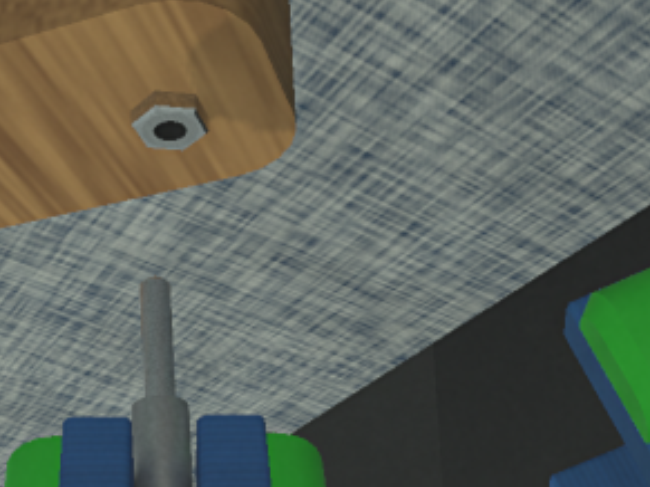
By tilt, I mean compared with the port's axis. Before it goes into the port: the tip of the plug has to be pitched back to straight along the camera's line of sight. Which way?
Toward the lens

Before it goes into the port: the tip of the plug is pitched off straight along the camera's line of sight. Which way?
Away from the lens

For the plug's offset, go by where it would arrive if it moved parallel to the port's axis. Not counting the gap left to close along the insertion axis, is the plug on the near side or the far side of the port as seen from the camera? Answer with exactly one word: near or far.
near

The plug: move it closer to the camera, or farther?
Farther

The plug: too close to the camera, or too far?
Too close

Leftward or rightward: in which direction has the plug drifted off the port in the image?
Leftward
